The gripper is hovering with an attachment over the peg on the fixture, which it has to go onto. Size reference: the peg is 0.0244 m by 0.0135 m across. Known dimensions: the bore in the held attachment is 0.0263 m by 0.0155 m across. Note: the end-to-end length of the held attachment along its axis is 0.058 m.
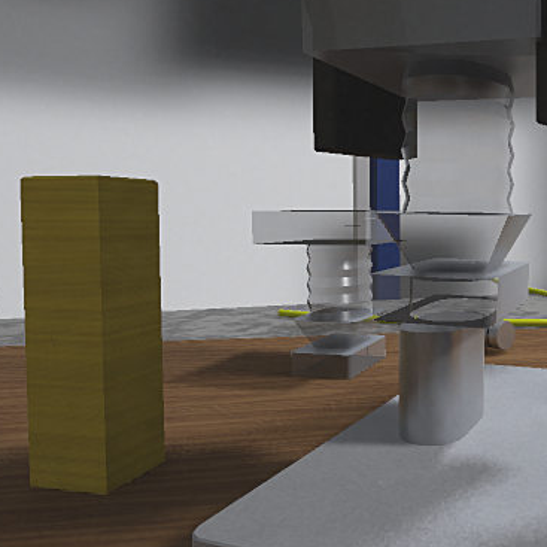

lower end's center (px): (458, 308)
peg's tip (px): (443, 321)
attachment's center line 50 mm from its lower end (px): (461, 61)
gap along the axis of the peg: 2.7 mm
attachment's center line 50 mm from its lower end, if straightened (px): (457, 62)
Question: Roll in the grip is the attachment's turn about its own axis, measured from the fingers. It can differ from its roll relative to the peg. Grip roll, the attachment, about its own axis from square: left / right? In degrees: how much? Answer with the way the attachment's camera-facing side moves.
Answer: right, 23°
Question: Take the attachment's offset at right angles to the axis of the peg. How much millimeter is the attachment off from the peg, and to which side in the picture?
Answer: 3.1 mm to the right
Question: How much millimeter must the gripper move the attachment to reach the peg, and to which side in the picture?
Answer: 3.1 mm to the left
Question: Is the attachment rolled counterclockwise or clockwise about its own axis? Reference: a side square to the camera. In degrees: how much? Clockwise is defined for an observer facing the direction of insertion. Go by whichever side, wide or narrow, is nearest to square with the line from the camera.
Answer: clockwise, 19°
